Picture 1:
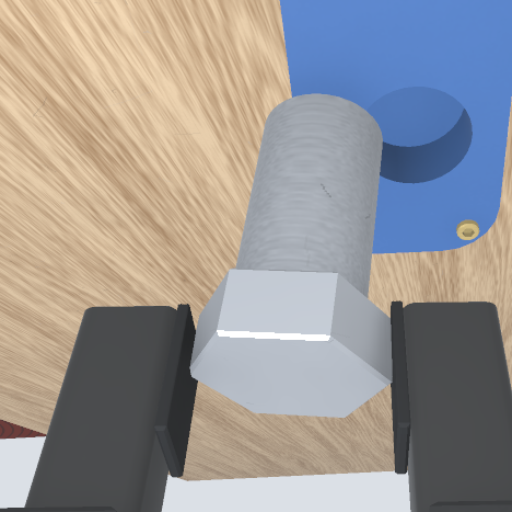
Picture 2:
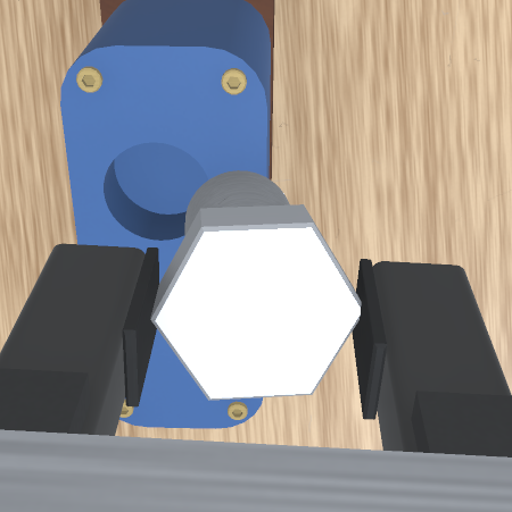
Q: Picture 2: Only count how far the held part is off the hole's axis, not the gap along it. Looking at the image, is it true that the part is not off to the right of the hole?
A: No

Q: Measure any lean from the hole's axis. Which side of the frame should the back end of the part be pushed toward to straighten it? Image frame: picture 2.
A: Left

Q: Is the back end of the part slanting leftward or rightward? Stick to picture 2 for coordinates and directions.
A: It slants rightward.

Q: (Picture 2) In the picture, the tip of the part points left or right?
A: left

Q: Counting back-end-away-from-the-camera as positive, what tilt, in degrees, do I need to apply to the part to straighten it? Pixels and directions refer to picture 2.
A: 12 degrees
